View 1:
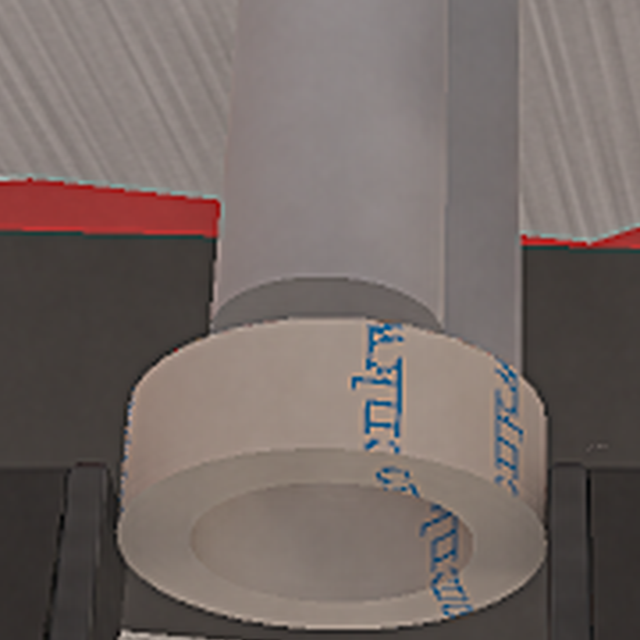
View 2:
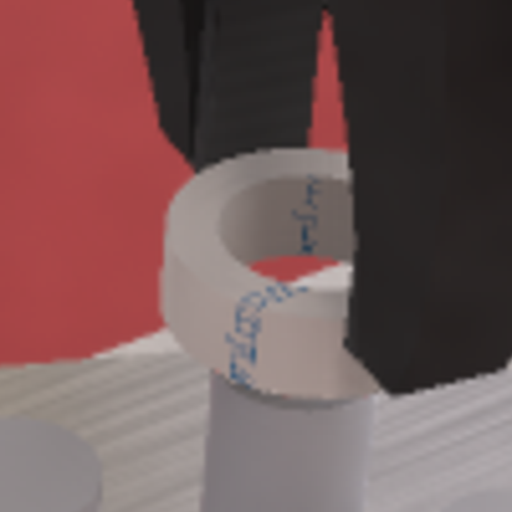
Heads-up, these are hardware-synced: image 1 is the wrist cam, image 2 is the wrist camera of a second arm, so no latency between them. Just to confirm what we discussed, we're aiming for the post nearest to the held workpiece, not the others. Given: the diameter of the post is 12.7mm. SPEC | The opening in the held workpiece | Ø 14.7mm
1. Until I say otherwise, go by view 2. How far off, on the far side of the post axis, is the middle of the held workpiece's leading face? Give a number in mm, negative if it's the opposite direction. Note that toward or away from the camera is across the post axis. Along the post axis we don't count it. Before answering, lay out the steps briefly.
View 2: leading end at (309, 312), post at (297, 360)
View 1: leading end at (338, 417), post at (326, 335)
Let g be the gap along the axis, d the offset away from view 2's camera, and s the offset to the right in view 2
s ≈ 0.5 mm
In view 2 it looks 3.6 mm out along the axis: 0.81 g + 0.58 d = 3.6
In view 1 it looks 0.8 mm across the axis (right is positive): -0.89 d + 0.45 s = 0.8
Solving: g = 4.9 mm, d = -0.6 mm
Answer: -0.6
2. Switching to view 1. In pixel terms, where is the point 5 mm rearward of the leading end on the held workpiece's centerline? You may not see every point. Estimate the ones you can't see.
(334, 504)
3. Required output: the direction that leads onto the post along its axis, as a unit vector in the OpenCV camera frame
[0.00, -0.78, 0.62]
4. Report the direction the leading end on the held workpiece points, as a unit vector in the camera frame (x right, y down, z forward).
[0.00, -0.79, 0.62]
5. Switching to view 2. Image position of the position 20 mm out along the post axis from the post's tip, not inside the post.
(321, 134)
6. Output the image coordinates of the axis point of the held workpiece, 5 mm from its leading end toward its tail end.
(314, 256)
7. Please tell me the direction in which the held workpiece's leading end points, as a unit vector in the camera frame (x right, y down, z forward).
[-0.06, 0.78, 0.63]
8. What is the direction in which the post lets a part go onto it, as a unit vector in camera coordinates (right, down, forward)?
[-0.06, 0.78, 0.62]
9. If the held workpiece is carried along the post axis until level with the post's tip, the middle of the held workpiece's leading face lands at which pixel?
(303, 366)
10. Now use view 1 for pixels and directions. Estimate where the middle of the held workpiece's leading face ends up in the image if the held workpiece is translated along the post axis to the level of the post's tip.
(342, 335)
